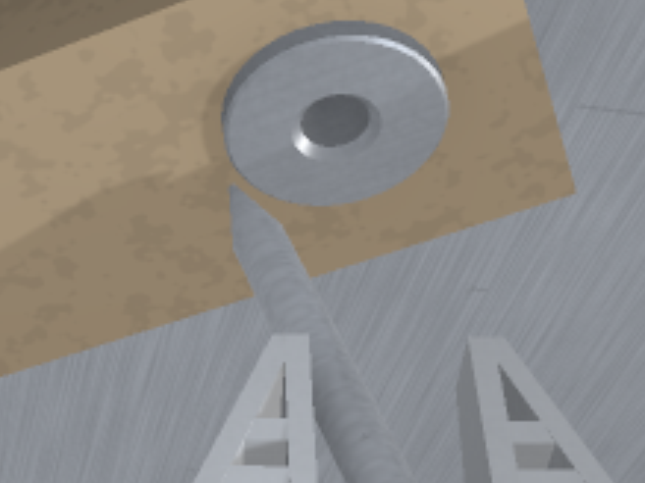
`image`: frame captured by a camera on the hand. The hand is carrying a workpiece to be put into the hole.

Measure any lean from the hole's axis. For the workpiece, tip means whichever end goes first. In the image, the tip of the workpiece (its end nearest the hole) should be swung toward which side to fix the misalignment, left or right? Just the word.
right
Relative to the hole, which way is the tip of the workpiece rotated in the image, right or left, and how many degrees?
Left, 14 degrees
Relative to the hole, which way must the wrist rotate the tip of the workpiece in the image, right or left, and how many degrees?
Right, 14 degrees
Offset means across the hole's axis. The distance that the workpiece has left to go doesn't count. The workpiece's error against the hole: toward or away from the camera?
Away
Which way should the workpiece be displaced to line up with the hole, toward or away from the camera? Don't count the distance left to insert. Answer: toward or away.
toward
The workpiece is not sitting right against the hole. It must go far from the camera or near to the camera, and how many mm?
Near to the camera, by 1.8 mm.
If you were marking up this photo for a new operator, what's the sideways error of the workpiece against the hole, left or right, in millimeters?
Left, 10.9 mm
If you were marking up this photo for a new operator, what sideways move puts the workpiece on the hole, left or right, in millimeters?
Right, 10.9 mm
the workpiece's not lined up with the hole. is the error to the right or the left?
to the left
